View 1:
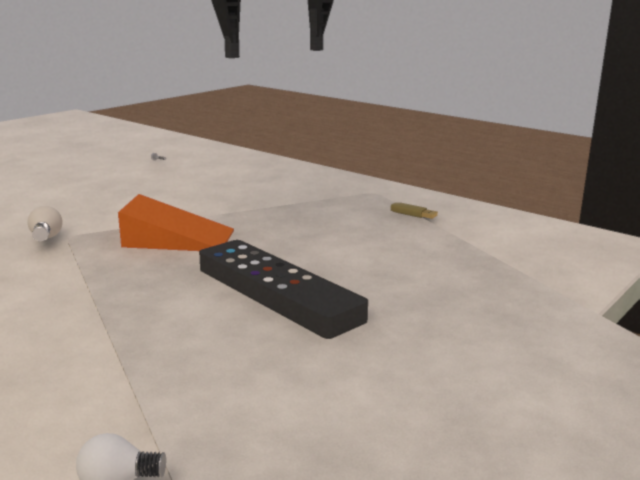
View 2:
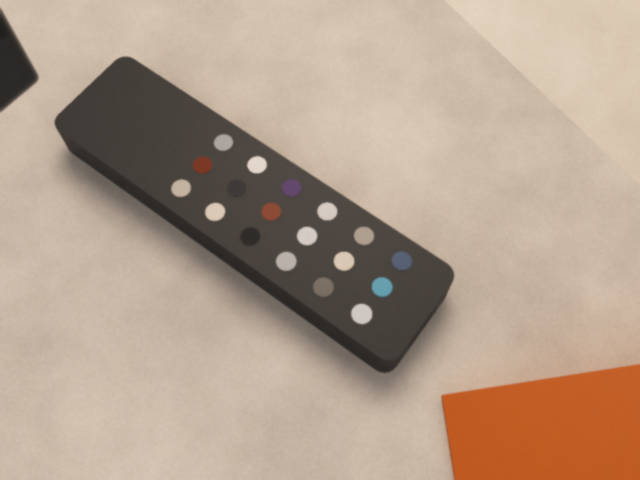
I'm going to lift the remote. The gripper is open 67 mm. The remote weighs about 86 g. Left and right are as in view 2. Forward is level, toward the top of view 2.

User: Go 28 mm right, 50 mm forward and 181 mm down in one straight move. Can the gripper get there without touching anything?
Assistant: No.
